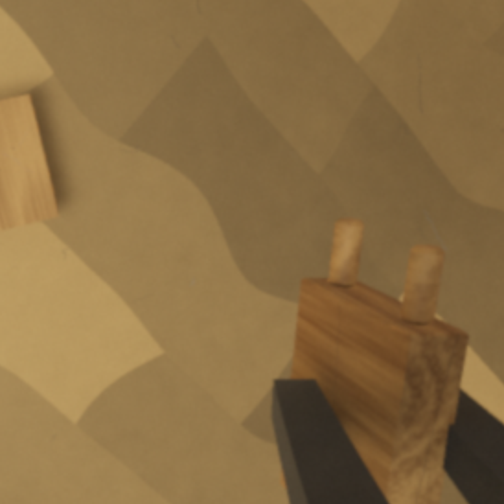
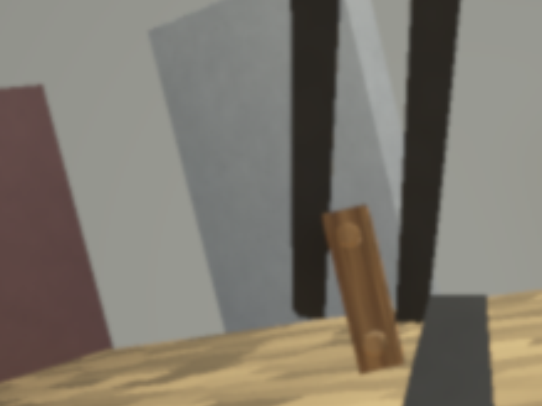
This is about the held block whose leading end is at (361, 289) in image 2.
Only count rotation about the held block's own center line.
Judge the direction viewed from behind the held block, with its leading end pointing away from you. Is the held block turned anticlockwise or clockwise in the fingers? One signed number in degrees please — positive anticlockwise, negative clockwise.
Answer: -16
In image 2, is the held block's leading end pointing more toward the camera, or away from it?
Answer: Toward
